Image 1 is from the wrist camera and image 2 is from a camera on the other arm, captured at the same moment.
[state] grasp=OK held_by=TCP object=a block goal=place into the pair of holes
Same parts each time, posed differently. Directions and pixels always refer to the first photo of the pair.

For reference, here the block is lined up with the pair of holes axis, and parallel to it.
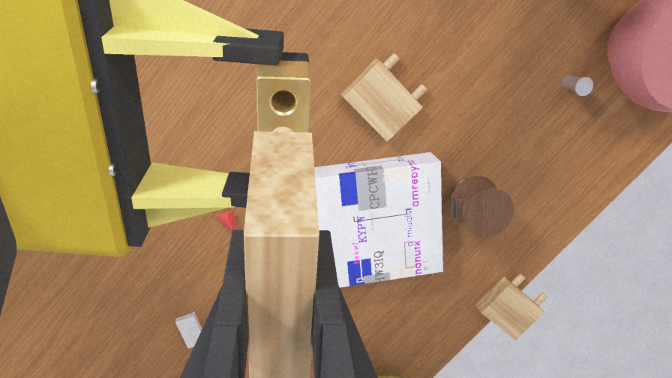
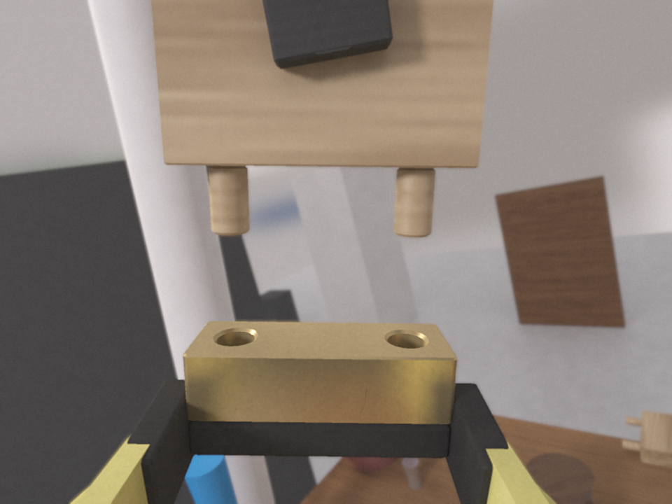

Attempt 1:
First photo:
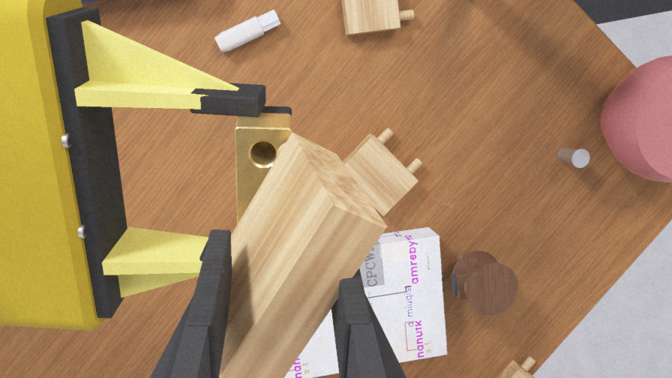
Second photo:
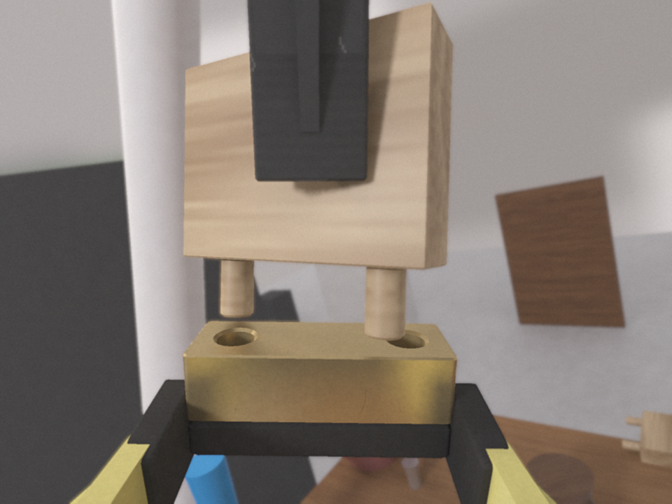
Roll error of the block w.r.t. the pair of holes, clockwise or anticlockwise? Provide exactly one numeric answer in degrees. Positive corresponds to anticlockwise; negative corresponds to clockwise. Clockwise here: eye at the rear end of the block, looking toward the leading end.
-29.2
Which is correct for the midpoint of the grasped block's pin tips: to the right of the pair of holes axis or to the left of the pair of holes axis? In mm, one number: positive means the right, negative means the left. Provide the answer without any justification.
-1
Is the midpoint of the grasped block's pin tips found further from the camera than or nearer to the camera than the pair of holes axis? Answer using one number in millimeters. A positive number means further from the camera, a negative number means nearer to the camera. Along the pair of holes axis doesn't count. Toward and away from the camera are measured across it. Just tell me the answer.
-4
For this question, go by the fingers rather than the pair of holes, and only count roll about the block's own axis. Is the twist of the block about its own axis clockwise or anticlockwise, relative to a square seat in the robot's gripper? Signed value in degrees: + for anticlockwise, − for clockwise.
-29.3
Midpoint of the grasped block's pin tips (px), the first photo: (260, 200)
